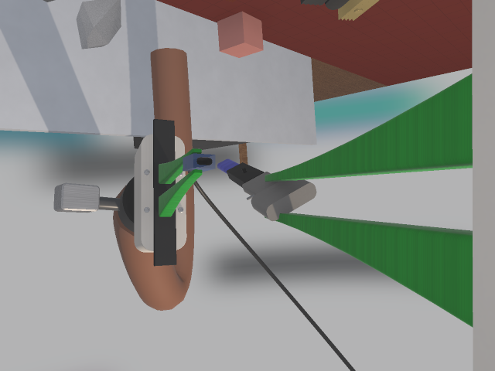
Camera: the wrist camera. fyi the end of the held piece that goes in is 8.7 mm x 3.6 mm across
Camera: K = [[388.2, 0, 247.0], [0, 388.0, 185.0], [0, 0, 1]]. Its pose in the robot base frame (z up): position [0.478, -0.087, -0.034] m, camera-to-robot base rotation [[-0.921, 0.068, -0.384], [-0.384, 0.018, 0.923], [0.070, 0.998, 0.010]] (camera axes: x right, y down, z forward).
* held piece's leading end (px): [223, 163]
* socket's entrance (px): [204, 161]
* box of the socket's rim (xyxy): [196, 157, 211, 165]
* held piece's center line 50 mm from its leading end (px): [263, 186]
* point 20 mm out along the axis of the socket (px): [214, 158]
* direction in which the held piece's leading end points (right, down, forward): [-0.41, -0.25, 0.88]
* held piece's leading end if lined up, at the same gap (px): [215, 157]
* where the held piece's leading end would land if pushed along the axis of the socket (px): [212, 166]
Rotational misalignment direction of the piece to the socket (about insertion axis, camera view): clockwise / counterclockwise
counterclockwise
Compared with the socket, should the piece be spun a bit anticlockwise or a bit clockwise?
clockwise
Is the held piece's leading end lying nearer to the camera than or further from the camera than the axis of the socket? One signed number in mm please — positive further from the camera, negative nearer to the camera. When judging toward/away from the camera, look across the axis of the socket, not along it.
4
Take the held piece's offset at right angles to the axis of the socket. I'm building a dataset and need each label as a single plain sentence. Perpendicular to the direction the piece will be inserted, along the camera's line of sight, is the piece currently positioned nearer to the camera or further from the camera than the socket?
It is positioned further from the camera.
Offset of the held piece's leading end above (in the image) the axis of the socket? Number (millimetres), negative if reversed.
-4
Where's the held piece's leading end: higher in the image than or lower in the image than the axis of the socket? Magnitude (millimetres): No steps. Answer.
lower, 4 mm
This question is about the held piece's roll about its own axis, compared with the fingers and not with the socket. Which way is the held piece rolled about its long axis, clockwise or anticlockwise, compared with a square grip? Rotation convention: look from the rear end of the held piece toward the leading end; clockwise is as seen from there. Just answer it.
anticlockwise
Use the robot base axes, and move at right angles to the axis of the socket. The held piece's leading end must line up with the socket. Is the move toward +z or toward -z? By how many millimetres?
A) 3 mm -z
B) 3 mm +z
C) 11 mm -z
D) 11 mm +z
A
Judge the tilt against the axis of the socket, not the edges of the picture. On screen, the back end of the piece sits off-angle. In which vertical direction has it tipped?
Down
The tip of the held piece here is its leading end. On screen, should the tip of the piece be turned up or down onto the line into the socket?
down
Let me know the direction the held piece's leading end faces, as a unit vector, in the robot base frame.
[0.03, 0.96, -0.27]
